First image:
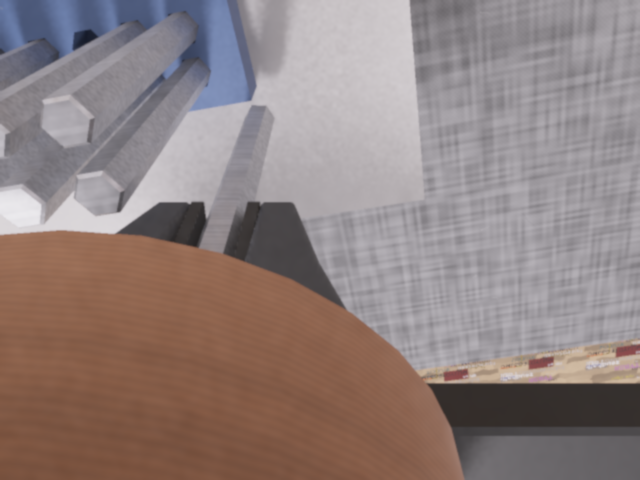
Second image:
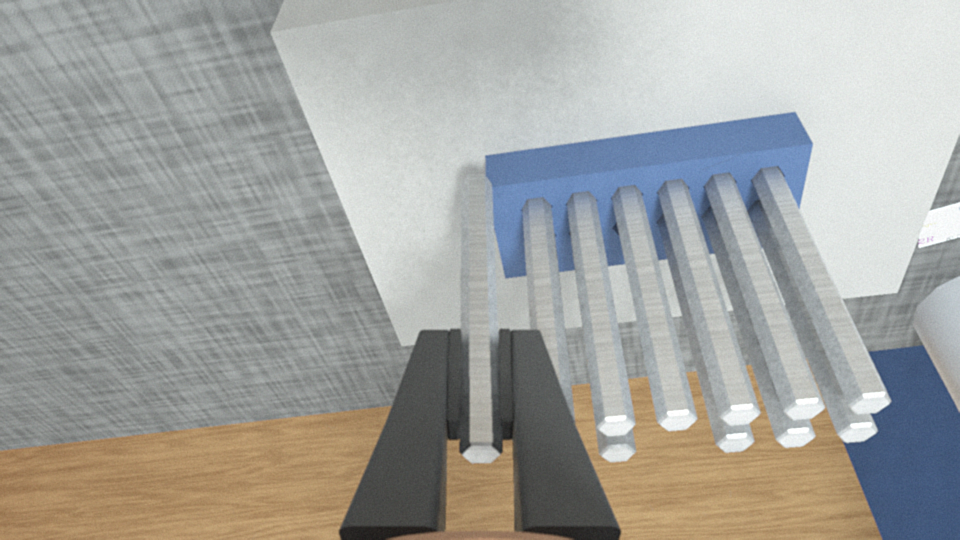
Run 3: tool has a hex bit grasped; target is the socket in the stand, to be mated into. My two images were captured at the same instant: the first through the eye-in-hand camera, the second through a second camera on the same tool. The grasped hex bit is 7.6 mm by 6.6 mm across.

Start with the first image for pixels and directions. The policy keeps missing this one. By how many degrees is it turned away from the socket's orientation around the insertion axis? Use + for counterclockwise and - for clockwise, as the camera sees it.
-10°

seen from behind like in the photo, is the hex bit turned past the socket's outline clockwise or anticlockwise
clockwise

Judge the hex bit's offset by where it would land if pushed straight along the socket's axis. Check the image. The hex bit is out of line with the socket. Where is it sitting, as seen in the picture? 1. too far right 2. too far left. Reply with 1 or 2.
1

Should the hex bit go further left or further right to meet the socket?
left

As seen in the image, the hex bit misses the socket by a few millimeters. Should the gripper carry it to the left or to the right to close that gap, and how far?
To the left, 40.6 mm

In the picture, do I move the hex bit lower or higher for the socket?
Move it higher in the picture.

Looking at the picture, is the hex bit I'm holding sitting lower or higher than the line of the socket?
lower

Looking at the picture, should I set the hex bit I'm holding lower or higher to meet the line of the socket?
higher

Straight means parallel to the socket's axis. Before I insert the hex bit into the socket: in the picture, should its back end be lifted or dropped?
Lifted
